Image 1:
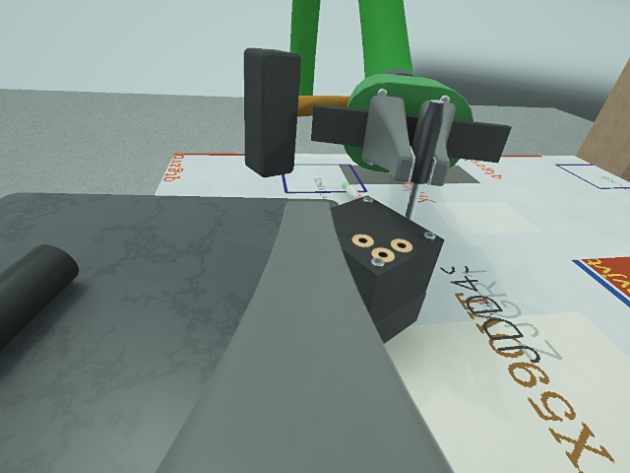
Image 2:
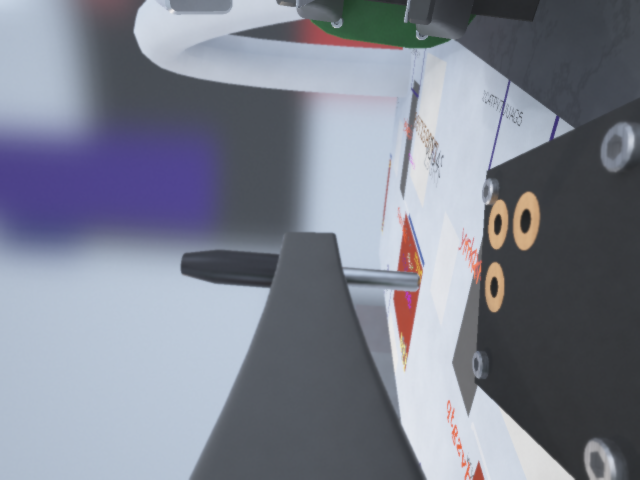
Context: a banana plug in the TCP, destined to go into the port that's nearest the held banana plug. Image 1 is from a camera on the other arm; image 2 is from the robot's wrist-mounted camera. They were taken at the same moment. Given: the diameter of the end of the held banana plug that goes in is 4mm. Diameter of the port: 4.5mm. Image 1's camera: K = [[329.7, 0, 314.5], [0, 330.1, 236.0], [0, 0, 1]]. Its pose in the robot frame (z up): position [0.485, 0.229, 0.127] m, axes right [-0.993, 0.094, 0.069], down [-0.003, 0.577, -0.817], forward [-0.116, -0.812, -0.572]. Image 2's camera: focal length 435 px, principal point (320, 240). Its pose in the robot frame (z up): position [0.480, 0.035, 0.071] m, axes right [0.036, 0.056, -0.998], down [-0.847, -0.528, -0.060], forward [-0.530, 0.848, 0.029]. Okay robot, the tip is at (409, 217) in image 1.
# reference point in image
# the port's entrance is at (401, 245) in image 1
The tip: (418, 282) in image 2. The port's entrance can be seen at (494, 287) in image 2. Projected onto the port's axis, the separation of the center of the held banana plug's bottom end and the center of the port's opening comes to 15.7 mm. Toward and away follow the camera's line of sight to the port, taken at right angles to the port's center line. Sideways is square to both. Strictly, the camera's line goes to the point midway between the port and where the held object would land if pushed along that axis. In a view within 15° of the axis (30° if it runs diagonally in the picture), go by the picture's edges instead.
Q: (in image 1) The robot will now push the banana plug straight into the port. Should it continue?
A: Yes. It's lined up and straight, so slide it straight in.

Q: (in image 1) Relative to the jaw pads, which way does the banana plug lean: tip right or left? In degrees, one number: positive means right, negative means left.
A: 2
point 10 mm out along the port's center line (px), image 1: (406, 227)
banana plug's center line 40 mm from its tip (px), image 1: (431, 126)
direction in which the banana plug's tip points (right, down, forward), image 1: [-0.04, 0.82, 0.57]
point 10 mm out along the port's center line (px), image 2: (445, 284)
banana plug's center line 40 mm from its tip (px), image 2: (227, 267)
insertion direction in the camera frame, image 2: [1.00, 0.06, -0.03]
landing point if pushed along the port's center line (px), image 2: (494, 287)
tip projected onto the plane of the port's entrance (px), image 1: (401, 245)
